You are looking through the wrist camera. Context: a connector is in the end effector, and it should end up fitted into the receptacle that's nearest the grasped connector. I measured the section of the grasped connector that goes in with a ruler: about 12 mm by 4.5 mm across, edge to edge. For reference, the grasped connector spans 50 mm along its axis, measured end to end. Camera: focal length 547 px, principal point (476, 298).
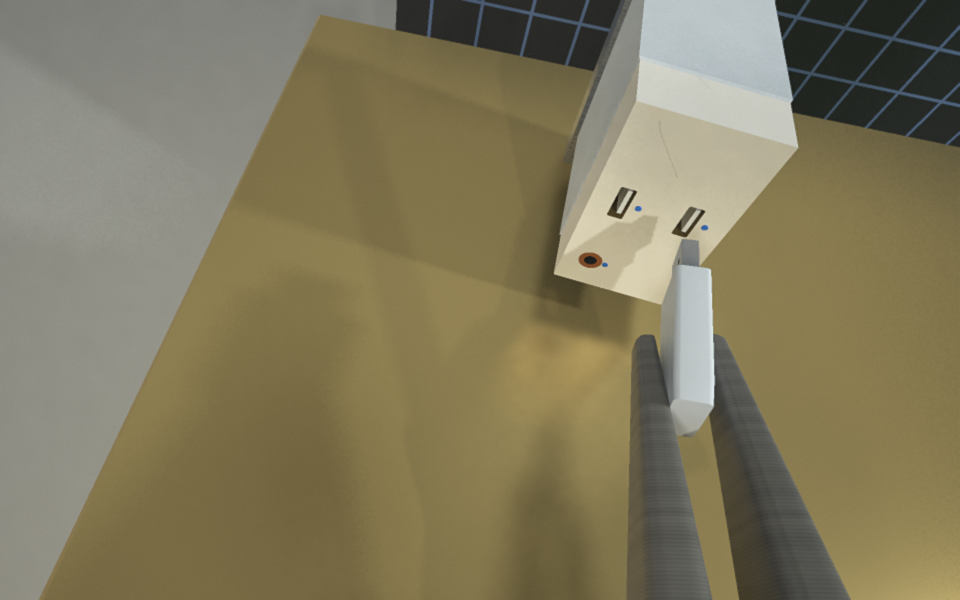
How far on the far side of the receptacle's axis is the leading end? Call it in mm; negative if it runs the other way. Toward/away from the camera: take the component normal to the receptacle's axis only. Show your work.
Leading end at (685, 253), receptacle at (687, 222)
Gap along the axis ≈ 18.8 mm
Pushed straight in, it lands at (685, 206)
Its miss has a component of 16.4 px towards the camera
Scale that way ≈ 2.42 px/mm
Offset = 16.4 / 2.42 = 6.8 mm
So: -6.8

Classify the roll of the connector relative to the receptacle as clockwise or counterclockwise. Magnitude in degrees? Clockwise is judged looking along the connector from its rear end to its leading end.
13 degrees counterclockwise
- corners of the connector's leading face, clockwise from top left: (681, 237), (699, 239), (688, 268), (671, 266)
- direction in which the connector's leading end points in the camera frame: [0.22, -0.79, 0.57]
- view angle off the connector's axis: 48 degrees
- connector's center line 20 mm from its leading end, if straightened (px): (684, 312)
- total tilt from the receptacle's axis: 0 degrees
